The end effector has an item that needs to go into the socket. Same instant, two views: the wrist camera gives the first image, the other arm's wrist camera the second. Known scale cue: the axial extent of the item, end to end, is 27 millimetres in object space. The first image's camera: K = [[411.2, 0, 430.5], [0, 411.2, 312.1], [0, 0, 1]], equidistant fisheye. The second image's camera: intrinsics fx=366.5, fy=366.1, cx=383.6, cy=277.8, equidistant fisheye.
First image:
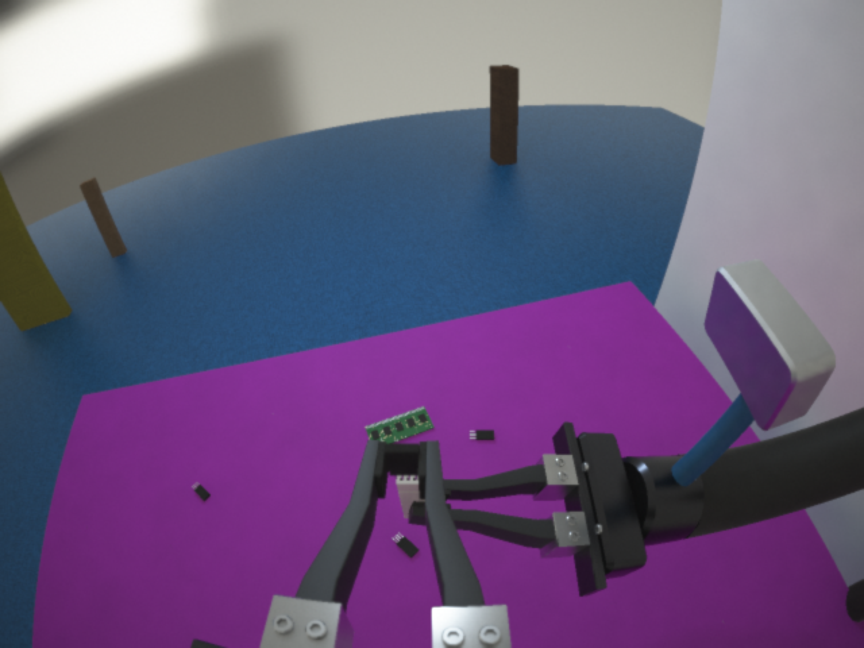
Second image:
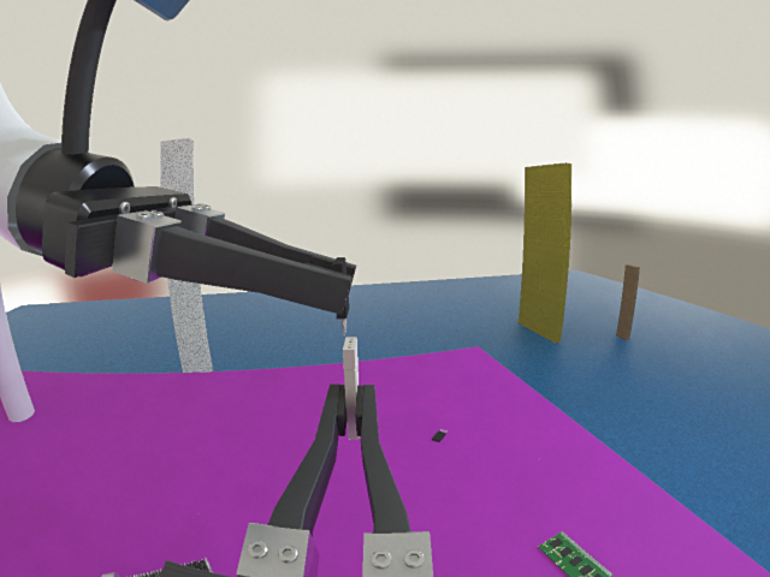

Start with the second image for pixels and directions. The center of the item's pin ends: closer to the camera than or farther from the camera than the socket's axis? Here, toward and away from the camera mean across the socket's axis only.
Farther
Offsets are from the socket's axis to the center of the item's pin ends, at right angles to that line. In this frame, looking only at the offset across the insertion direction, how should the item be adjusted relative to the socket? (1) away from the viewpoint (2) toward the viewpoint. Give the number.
2
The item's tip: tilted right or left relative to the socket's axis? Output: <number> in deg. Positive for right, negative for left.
3
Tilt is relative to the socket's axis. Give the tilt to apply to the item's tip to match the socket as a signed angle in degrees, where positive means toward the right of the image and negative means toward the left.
-3°
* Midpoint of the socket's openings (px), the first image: [411, 478]
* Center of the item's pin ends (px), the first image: [406, 478]
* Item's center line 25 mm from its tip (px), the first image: [402, 450]
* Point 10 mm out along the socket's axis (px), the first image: [409, 467]
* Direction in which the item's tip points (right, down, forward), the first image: [0.01, 0.72, 0.69]
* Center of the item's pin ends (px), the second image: [344, 331]
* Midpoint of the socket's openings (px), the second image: [350, 343]
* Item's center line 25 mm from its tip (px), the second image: [339, 264]
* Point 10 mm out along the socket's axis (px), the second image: [349, 317]
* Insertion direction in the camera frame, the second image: [0.01, 0.97, 0.23]
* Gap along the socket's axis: 4.2 mm
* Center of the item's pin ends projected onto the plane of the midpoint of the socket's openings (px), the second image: [345, 341]
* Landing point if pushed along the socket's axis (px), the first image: [407, 483]
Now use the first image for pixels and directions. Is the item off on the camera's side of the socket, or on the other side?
the camera's side
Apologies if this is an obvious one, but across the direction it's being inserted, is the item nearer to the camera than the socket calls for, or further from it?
nearer
